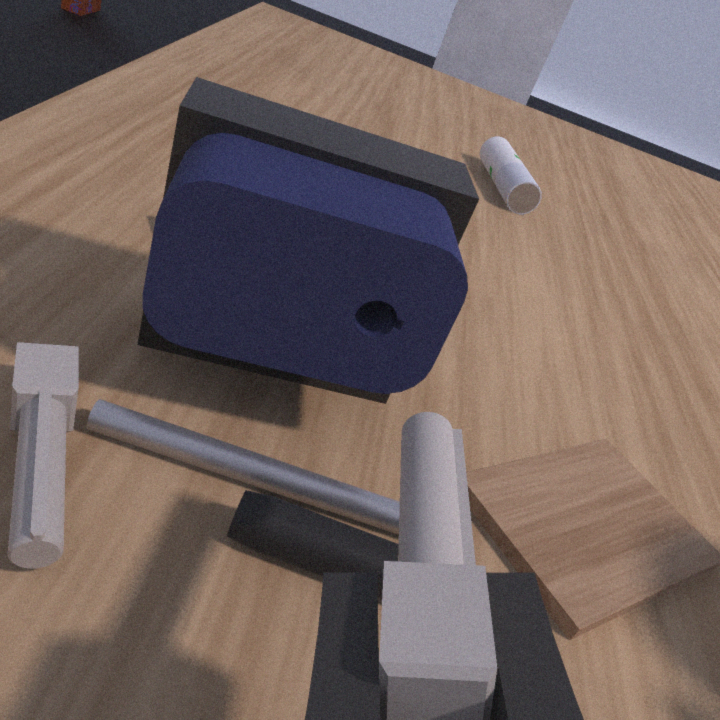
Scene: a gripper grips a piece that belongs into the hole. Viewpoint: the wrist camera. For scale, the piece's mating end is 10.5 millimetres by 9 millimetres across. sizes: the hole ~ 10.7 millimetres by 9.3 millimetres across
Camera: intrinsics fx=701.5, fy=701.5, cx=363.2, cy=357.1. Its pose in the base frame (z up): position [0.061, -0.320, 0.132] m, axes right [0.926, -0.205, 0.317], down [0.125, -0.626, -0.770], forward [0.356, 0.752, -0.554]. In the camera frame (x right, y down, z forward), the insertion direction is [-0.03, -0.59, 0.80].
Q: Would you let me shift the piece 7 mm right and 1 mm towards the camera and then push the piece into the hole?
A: Not yet. That move goes the wrong way. Swing the piece's tail end 4° right and 8° away from the camera, pivoting on its tip. Twist it 18° clockwise, as seen from its tail end. Move the piece 7 mm left and 1 mm towards the camera. Then slide it straight in.

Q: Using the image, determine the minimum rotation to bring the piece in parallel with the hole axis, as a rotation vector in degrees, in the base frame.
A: [5, -1, 7]

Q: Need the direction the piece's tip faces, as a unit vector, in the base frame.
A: [0.31, 0.95, -0.09]

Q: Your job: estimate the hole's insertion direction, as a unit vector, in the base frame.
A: [0.18, 0.98, 0.00]

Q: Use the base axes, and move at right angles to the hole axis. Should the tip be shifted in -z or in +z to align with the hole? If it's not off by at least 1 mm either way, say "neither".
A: -z

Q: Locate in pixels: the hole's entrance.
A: (375, 318)

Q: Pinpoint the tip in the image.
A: (427, 431)

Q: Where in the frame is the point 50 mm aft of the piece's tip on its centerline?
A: (434, 686)

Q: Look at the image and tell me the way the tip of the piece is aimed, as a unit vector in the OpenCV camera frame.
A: [0.06, -0.49, 0.87]

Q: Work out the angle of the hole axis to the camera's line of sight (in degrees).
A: 33°

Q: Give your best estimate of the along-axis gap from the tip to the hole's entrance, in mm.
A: 36 mm

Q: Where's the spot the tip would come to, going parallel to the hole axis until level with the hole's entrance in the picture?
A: (409, 319)

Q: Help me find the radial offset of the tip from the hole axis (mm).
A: 7 mm
